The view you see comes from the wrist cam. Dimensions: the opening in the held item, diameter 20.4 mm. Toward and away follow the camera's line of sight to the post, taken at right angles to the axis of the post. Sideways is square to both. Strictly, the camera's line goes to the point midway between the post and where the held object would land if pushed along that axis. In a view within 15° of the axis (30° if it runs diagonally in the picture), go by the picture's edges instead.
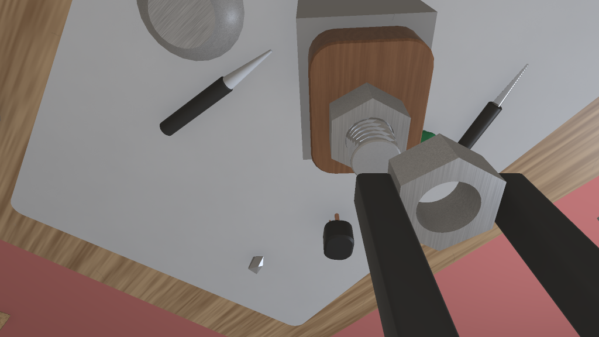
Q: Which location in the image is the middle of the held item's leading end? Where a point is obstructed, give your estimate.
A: (431, 179)
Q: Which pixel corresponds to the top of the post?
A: (376, 161)
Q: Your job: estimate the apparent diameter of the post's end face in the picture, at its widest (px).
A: 48 px
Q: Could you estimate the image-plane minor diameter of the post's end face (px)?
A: 38 px
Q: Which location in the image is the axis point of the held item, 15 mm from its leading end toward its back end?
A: (446, 204)
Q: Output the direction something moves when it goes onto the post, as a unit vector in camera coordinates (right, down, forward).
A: [0.02, -0.57, 0.82]
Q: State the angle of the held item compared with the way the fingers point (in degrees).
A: 0 degrees
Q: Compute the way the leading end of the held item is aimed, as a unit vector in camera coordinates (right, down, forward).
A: [0.00, -0.51, 0.86]
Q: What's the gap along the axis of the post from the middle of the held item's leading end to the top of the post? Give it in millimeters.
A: 9.5 mm
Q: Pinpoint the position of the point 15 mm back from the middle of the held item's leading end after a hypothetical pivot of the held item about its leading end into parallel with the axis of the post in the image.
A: (444, 207)
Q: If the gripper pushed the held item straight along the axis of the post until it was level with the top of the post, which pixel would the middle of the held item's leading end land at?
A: (423, 164)
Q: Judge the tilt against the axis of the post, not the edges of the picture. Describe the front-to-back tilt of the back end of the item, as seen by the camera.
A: Leaning toward the camera
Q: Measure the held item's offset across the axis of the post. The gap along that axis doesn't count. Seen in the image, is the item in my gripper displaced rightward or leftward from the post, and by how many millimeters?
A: Rightward, 16.1 mm
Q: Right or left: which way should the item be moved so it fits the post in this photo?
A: left
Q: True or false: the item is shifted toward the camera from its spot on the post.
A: False
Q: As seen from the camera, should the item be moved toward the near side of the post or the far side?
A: near
